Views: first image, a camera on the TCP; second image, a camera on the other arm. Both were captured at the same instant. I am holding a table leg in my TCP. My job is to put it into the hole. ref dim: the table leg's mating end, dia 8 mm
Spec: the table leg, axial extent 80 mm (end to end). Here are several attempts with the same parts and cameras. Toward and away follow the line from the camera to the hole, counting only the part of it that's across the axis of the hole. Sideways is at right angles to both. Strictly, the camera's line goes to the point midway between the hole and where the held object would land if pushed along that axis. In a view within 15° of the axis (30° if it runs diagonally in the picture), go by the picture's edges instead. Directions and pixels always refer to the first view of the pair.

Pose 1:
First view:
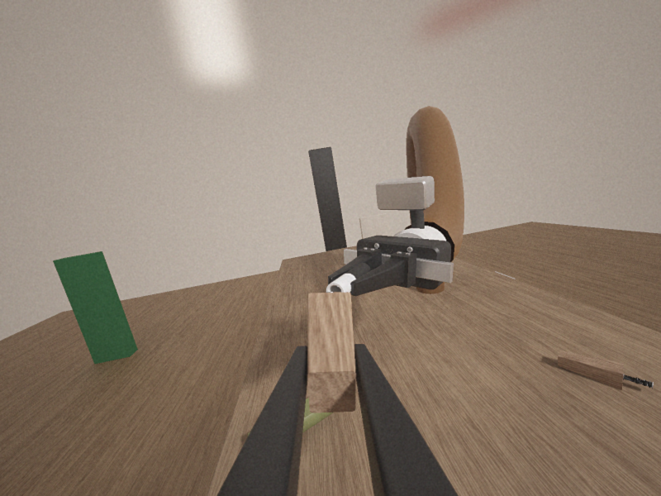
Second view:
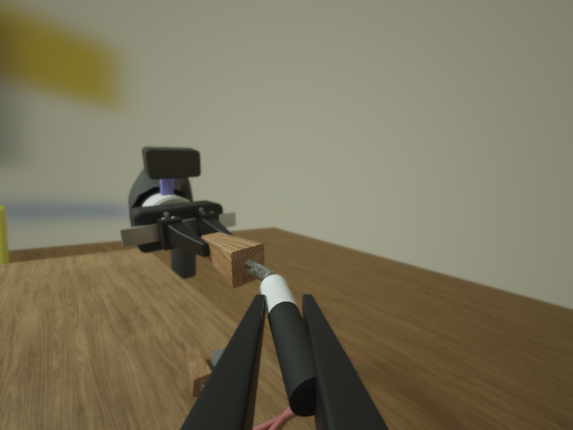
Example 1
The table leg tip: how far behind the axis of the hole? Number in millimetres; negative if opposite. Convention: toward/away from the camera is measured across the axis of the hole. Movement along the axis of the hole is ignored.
0.0
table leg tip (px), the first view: (329,296)
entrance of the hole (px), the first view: (335,292)

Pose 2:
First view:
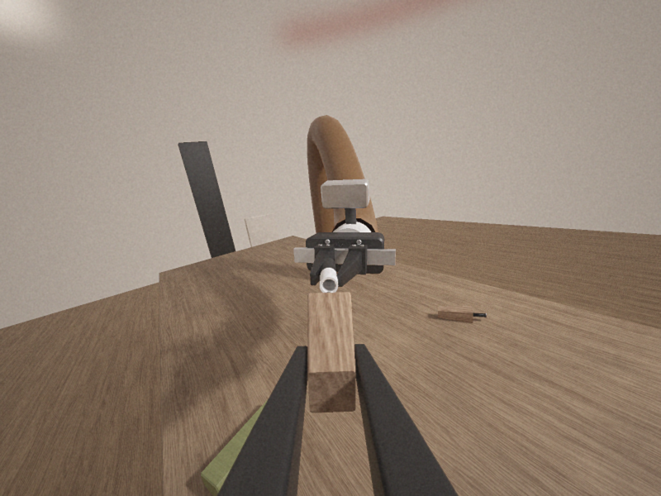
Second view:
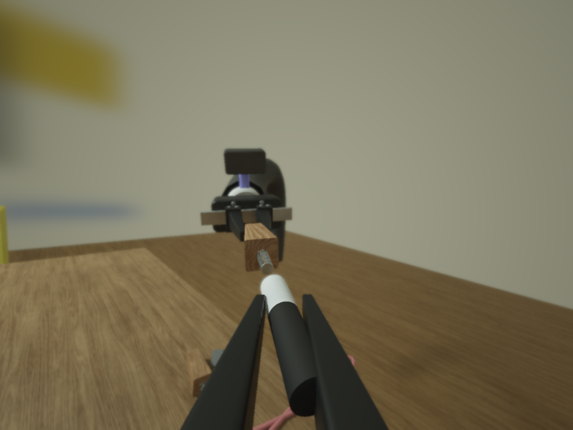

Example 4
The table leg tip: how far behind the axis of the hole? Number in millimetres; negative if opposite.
0.0
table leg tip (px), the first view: (329,296)
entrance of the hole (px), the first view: (328,285)

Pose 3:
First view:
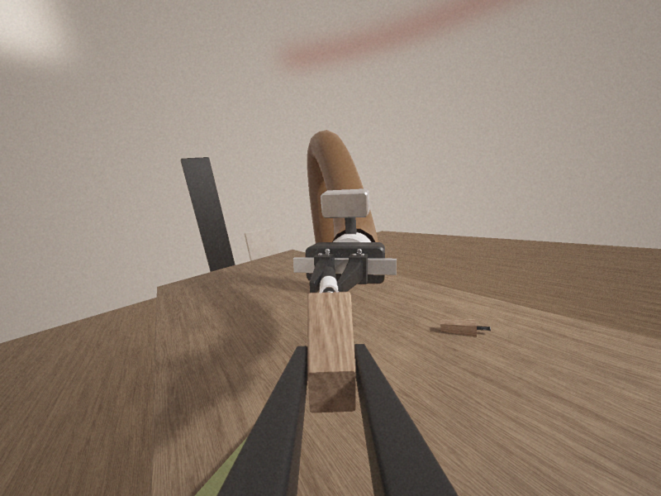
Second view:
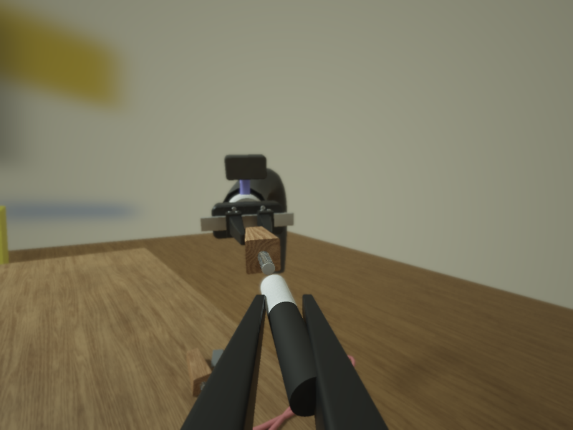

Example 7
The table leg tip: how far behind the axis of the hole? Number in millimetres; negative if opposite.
-2.8
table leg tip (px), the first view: (329,296)
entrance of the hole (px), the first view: (328,293)

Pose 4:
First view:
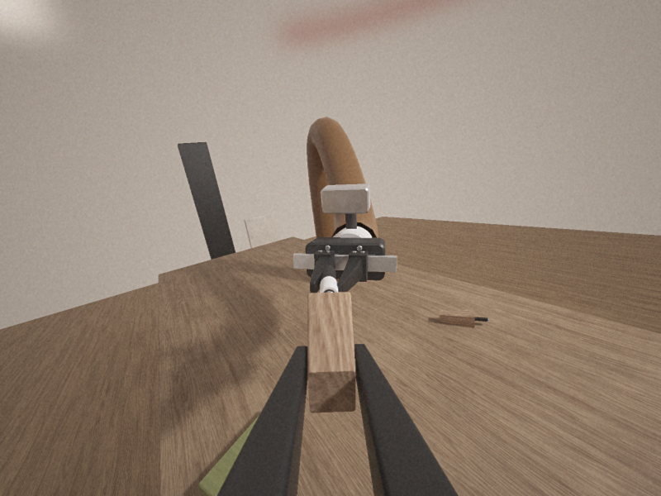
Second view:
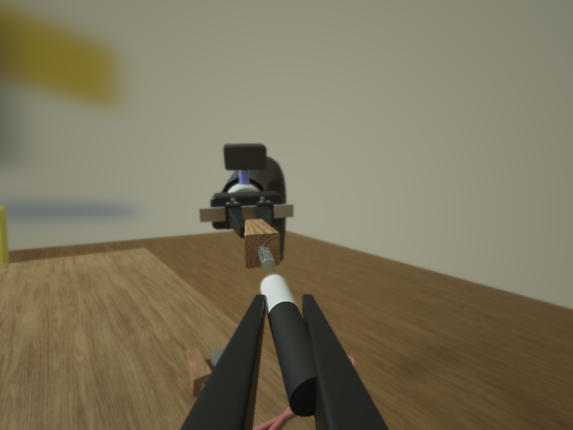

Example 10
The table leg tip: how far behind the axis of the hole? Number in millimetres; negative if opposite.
-5.3
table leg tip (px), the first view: (329,296)
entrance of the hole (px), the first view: (329,296)
